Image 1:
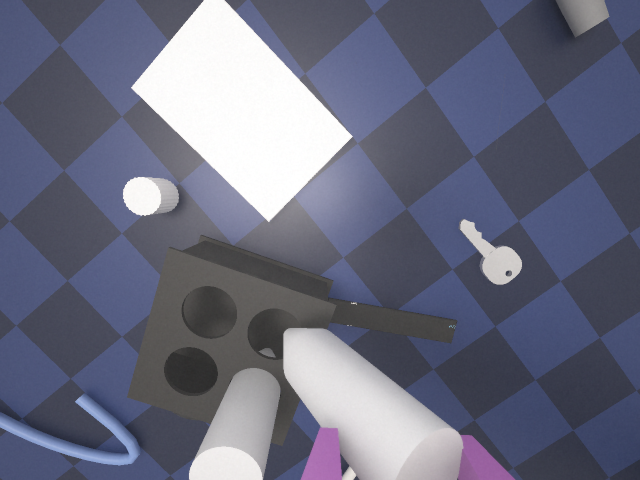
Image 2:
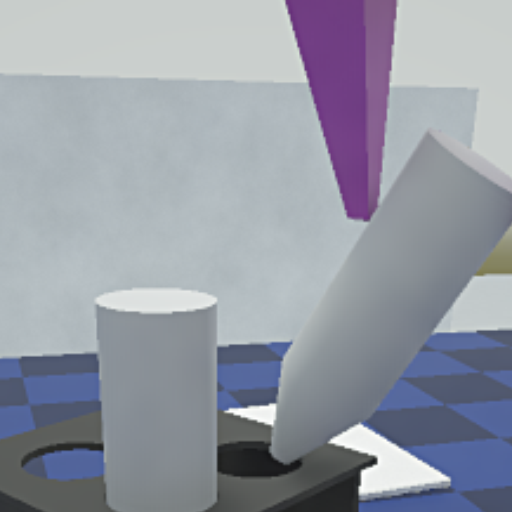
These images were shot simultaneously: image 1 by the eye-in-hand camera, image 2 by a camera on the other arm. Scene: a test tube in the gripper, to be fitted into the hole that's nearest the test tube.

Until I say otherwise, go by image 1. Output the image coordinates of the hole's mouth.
[274, 334]
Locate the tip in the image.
[289, 334]
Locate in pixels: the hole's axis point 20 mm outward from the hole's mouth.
[267, 357]
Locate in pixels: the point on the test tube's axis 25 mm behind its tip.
[314, 360]
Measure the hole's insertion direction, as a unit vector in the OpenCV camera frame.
[0.01, -0.17, 0.99]
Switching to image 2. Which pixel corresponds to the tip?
[280, 455]
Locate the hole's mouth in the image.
[253, 458]
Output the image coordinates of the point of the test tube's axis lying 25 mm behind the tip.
[331, 380]
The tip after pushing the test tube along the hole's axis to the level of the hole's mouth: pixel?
[280, 461]
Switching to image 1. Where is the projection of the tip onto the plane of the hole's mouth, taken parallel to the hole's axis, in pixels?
[289, 332]
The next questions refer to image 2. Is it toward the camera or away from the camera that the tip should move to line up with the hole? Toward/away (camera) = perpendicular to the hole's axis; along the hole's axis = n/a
away
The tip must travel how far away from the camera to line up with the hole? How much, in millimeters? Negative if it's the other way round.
1.6
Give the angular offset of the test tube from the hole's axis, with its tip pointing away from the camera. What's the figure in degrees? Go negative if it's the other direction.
11.7
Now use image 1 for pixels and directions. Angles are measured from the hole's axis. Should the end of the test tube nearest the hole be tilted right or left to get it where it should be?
right
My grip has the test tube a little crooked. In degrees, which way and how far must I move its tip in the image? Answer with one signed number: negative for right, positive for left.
-29.0°
